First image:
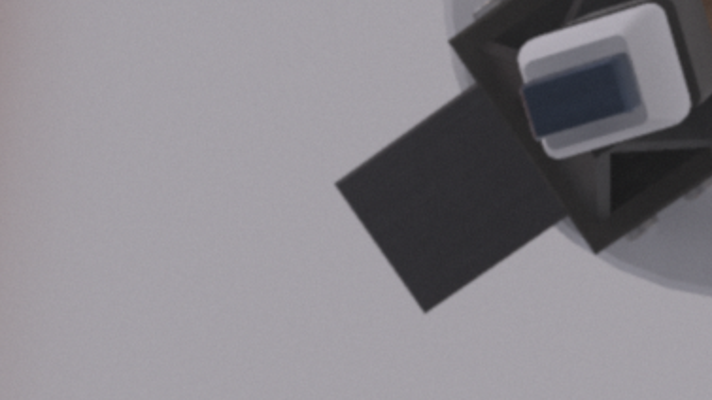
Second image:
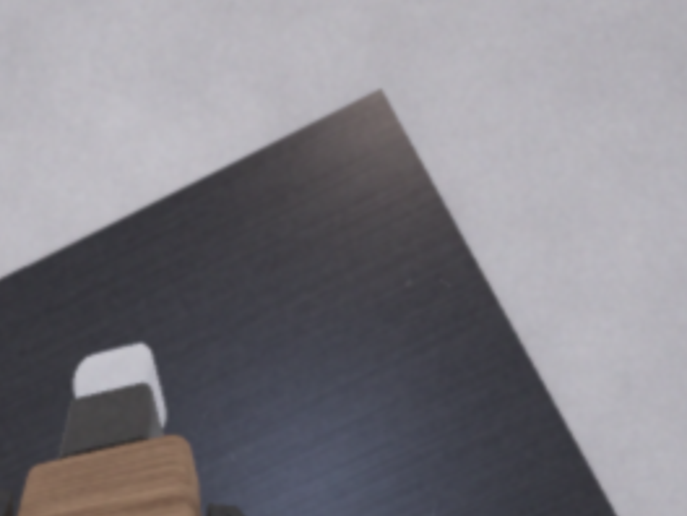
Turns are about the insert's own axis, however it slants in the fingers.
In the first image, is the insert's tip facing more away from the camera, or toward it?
Toward

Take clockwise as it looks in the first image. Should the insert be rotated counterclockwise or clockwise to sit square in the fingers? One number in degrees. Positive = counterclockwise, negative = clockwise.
+18

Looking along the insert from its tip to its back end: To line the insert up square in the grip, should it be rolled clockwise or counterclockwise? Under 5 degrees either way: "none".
Counterclockwise

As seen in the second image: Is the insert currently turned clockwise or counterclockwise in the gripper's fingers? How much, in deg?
18 degrees counterclockwise
